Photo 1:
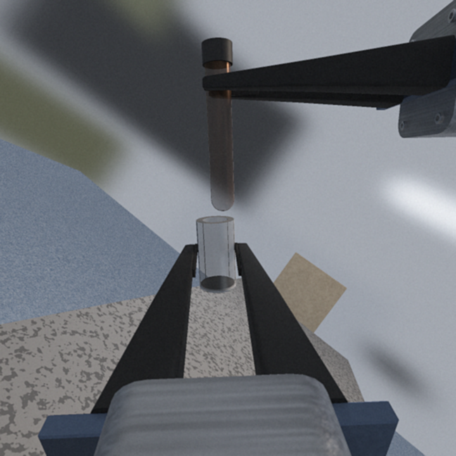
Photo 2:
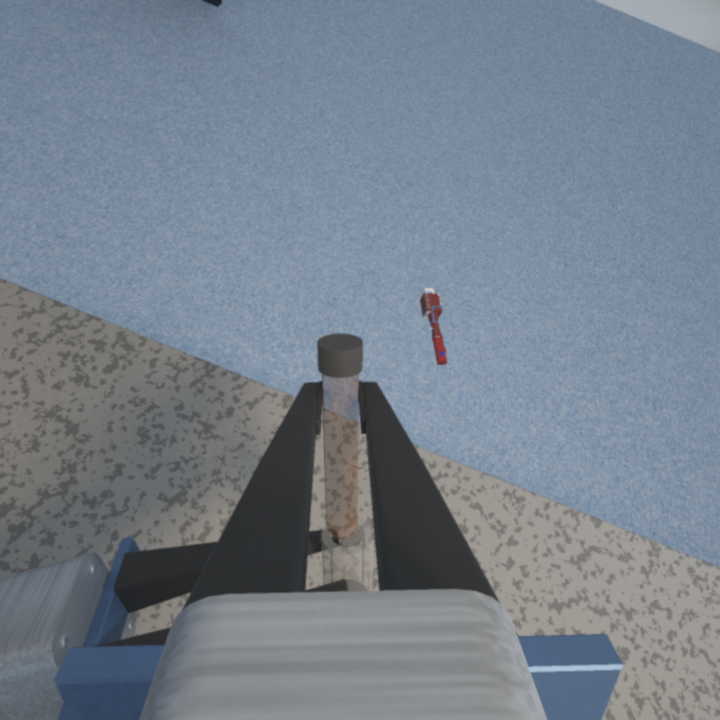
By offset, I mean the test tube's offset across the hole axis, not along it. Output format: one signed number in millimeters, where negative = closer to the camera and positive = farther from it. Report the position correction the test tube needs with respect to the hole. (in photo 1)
3.2
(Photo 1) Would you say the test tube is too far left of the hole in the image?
No
